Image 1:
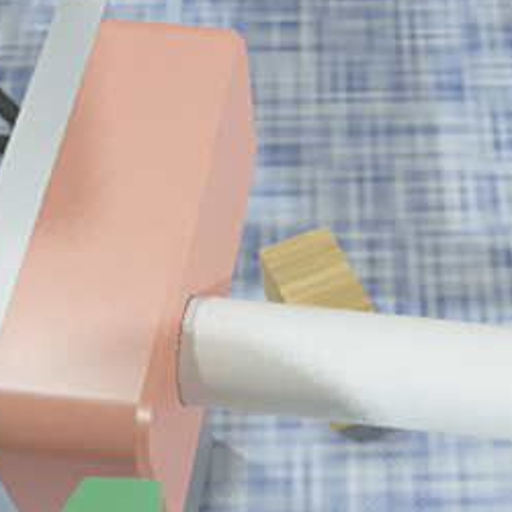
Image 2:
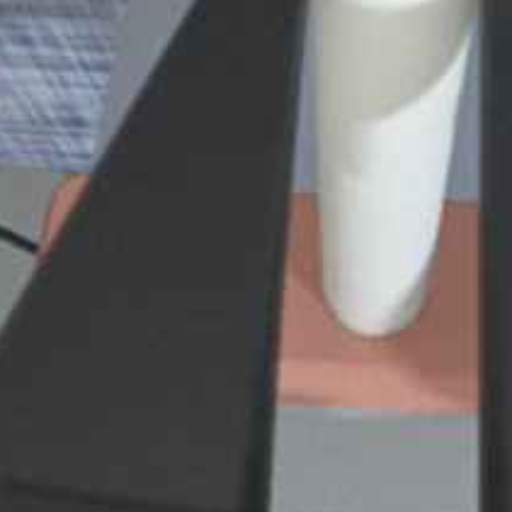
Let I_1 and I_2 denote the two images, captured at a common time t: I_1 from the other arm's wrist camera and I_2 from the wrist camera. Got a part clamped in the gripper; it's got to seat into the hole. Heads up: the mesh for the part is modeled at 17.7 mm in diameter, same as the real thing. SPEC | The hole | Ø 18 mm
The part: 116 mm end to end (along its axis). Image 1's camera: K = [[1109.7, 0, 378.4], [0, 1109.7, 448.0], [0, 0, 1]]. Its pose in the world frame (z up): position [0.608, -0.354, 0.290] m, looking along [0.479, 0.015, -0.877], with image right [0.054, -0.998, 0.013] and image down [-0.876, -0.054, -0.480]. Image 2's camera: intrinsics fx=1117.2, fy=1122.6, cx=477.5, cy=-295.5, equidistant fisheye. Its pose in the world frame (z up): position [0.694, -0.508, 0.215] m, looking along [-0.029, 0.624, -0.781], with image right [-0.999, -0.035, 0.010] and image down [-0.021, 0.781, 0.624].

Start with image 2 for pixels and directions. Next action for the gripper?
It's lined up and straight, so guide it straight in.
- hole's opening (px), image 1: x=190, y=351
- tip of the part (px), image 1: x=192, y=350
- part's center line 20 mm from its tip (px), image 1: x=316, y=363
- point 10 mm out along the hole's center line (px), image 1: x=252, y=356
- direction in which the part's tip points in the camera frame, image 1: [-0.99, -0.10, 0.05]
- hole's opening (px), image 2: x=375, y=290
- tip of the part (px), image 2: x=375, y=289
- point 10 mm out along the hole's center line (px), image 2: x=376, y=269
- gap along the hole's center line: 0 mm
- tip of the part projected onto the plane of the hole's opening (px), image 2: x=375, y=290
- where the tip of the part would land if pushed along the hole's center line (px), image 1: x=190, y=350
